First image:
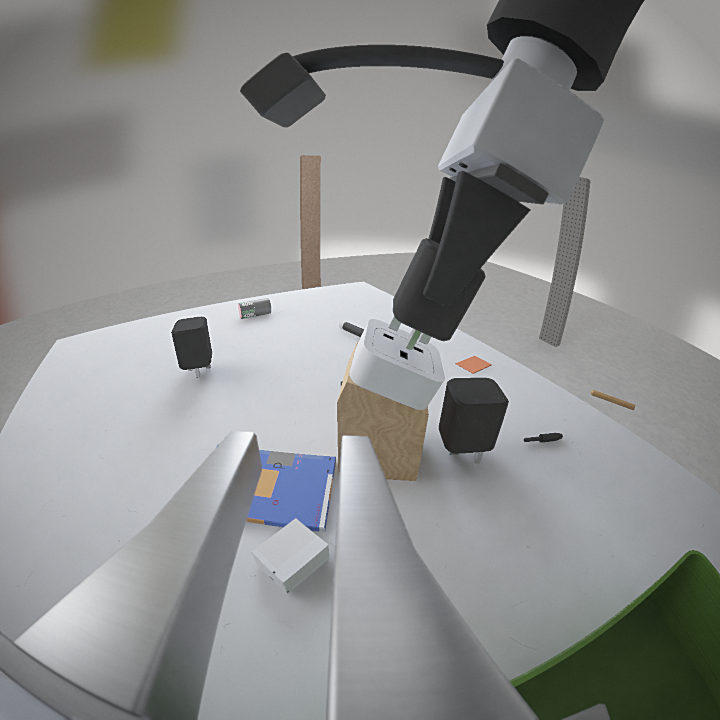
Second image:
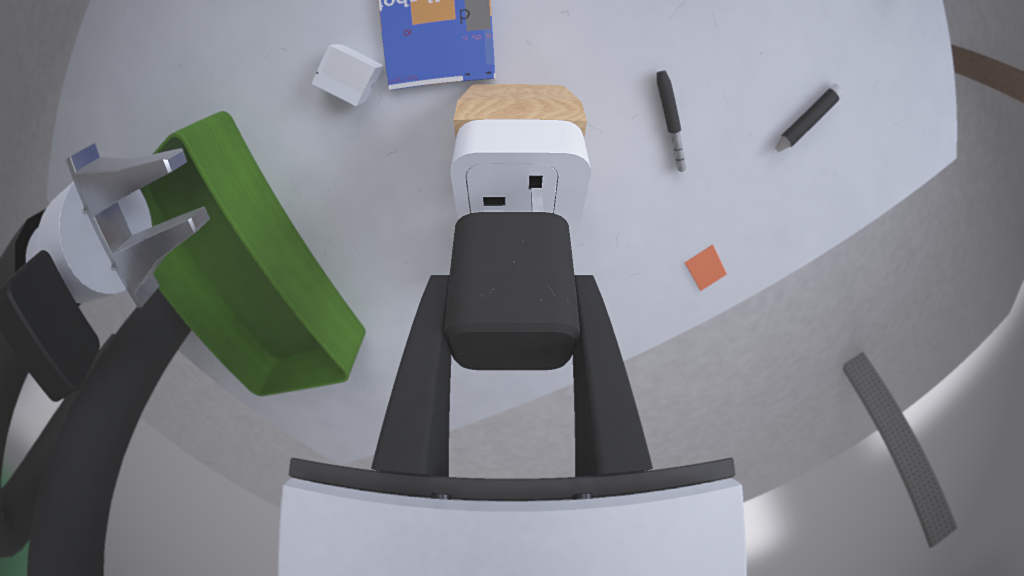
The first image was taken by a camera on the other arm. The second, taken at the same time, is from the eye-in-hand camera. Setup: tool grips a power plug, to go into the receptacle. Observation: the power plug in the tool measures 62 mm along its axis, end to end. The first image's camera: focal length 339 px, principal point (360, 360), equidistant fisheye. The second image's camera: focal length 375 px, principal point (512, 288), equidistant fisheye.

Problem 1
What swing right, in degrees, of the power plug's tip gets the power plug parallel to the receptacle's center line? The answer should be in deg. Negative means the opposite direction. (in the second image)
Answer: 0.0

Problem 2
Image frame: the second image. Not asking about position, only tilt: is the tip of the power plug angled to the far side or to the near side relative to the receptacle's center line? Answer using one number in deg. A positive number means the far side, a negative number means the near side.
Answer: 0.0
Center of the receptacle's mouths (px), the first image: (403, 349)
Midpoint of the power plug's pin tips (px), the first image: (408, 341)
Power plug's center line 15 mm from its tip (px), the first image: (418, 321)
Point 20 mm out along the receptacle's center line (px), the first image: (418, 323)
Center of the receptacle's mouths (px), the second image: (511, 201)
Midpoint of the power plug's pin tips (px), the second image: (511, 211)
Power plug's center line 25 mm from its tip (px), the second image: (511, 260)
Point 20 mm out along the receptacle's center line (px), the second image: (511, 237)
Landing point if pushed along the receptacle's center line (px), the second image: (512, 201)
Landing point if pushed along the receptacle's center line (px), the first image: (403, 349)
